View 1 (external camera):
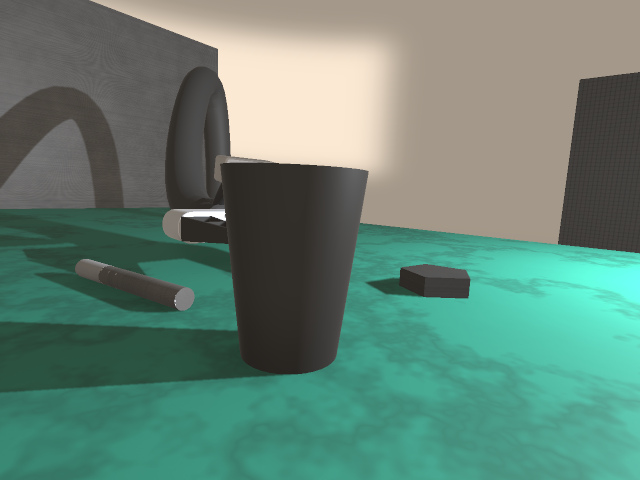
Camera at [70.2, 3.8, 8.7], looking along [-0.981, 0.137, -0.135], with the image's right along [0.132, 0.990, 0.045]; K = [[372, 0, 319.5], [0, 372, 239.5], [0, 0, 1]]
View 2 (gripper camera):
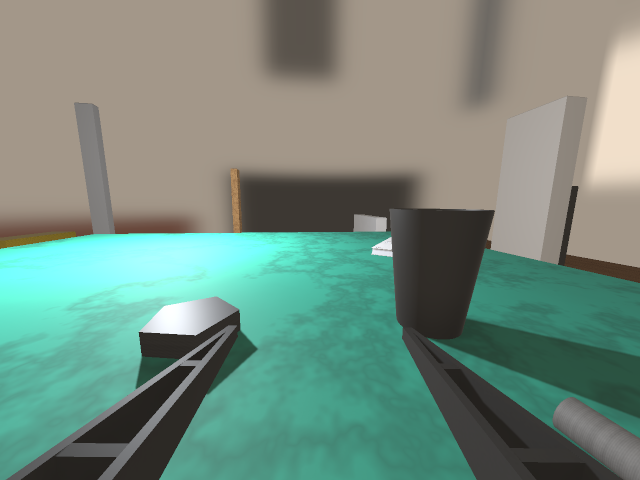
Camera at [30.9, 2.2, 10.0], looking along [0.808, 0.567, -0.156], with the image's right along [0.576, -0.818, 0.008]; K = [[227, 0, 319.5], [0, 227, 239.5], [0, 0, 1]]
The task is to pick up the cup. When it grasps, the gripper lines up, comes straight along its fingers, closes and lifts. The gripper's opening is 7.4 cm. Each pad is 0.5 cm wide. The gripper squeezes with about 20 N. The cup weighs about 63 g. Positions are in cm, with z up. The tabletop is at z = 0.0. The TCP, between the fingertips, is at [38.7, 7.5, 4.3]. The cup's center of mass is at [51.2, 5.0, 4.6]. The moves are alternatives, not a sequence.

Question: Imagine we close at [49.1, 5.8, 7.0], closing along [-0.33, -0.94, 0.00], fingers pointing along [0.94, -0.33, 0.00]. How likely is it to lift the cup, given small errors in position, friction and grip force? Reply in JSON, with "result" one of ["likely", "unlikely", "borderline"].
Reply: {"result": "unlikely"}

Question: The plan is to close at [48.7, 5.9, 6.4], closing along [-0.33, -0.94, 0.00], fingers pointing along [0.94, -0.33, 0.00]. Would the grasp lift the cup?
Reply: No

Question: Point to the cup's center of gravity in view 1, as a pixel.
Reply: [291, 266]

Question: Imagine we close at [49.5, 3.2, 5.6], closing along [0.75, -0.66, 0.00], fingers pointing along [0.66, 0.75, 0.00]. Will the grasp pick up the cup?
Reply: No.

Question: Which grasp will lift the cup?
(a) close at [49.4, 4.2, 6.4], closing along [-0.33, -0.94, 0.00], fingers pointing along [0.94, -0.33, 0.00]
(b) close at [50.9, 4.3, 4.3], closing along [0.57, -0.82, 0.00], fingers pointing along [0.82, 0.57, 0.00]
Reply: (b)

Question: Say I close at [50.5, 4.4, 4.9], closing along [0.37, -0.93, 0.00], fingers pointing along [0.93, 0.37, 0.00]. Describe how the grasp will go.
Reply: It's held firmly, and lifts cleanly.

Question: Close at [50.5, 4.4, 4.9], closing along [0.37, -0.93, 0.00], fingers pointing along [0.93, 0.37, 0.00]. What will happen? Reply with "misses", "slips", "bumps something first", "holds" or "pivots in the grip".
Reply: holds

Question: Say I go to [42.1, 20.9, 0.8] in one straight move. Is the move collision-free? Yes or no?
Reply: No
